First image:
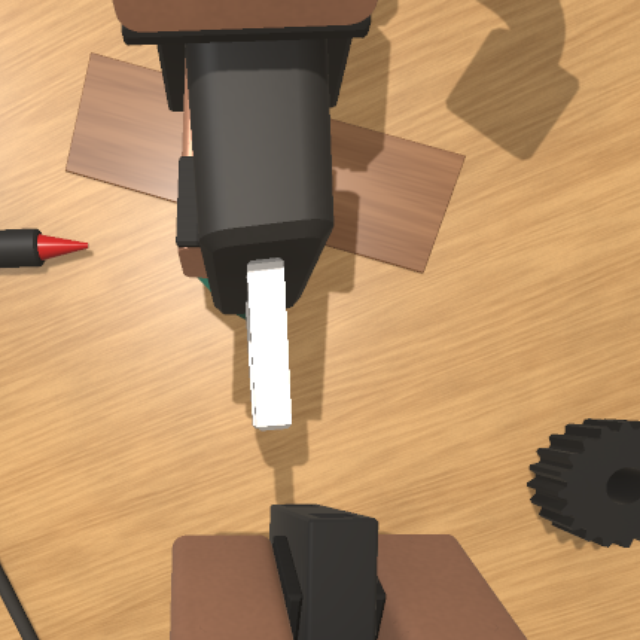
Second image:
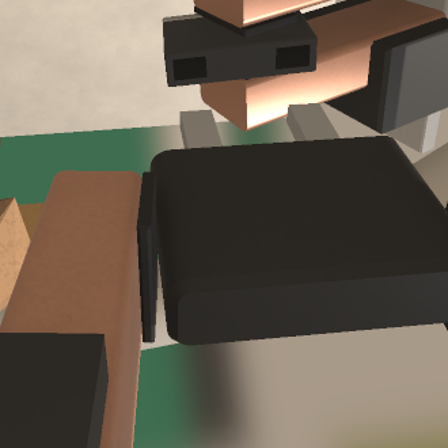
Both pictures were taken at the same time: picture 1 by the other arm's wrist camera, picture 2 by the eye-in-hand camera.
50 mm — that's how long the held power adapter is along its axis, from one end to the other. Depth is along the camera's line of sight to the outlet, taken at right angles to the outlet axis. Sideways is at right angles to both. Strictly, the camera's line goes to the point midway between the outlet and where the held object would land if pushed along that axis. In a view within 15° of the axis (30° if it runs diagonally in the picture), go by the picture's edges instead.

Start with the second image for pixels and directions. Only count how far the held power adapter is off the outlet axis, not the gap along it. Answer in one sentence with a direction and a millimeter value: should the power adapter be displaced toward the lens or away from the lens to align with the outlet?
It should be displaced 6.2 mm toward the lens.
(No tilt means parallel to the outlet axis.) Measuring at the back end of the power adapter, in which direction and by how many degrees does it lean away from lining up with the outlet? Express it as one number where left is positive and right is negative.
-3°
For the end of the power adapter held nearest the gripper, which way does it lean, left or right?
right
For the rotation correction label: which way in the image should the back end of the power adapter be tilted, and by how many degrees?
Left, 3°
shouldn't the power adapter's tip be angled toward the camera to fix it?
no
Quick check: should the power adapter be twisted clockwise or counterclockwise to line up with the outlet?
counterclockwise
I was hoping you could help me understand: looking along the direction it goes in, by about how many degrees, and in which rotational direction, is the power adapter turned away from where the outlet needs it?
5° clockwise
